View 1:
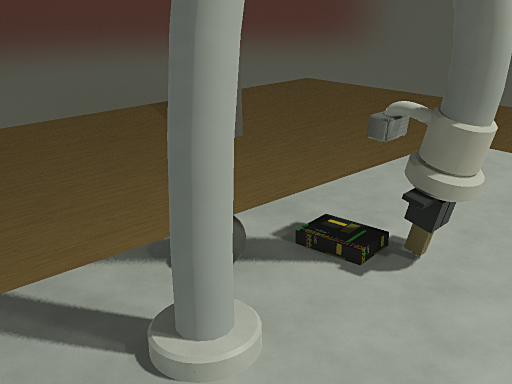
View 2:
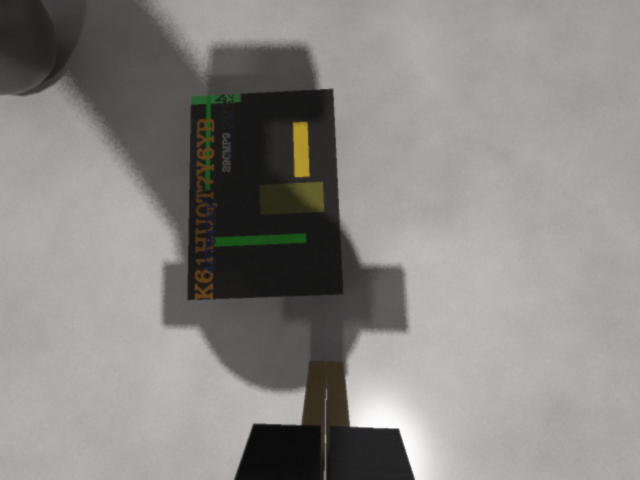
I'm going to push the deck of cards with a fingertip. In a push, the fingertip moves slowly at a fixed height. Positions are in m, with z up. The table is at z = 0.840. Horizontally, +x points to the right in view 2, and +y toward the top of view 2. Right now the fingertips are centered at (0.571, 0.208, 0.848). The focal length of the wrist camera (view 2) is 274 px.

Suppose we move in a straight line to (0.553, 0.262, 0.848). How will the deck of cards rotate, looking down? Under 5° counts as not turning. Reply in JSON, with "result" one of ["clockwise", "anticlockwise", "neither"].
{"result": "neither"}
